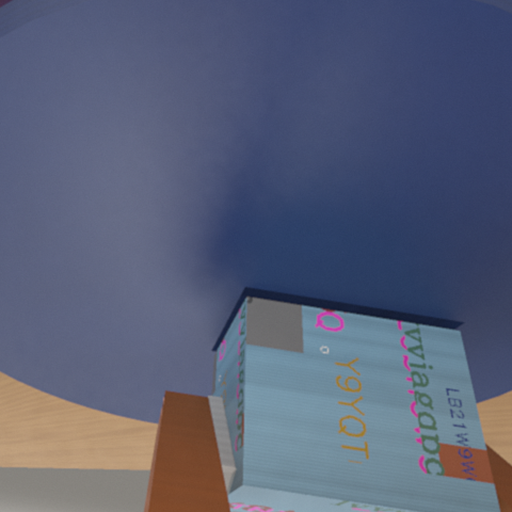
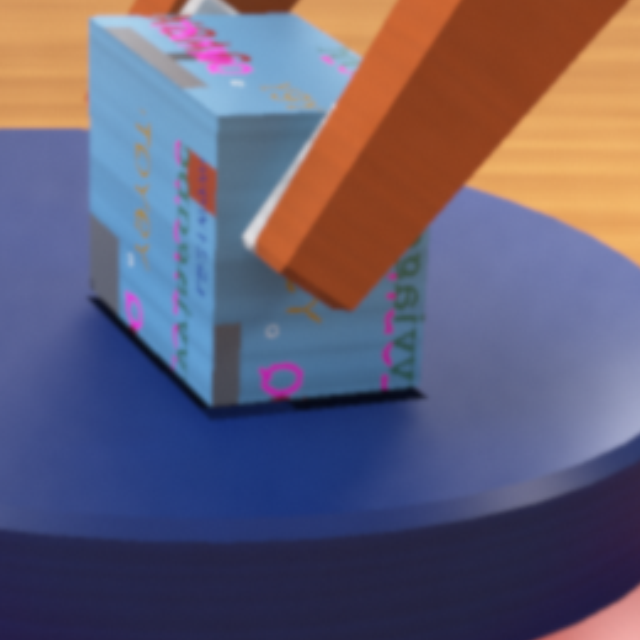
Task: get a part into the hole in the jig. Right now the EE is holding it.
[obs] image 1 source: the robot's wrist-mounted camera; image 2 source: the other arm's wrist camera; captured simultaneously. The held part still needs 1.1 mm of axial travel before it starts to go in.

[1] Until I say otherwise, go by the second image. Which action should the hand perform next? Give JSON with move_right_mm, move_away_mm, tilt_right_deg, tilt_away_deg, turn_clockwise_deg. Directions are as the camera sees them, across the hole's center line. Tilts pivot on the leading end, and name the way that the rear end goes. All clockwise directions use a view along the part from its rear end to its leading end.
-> {"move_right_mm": 0.2, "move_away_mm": 0.1, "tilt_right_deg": 0, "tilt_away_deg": 0, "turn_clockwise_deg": 0}
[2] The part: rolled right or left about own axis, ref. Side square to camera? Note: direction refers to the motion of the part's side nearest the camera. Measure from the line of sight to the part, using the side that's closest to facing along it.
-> Right
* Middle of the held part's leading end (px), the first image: [323, 345]
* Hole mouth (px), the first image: [323, 338]
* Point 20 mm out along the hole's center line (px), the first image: [332, 468]
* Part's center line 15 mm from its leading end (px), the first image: [329, 440]
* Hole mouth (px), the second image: [253, 346]
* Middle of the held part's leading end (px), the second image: [251, 335]
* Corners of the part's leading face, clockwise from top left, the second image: [90, 287], [286, 273], [419, 385], [211, 406]
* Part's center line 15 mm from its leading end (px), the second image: [255, 174]
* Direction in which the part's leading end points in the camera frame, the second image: [-0.13, 0.86, 0.50]
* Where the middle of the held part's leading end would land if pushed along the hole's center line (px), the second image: [250, 346]
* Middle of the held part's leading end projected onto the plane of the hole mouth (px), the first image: [323, 338]
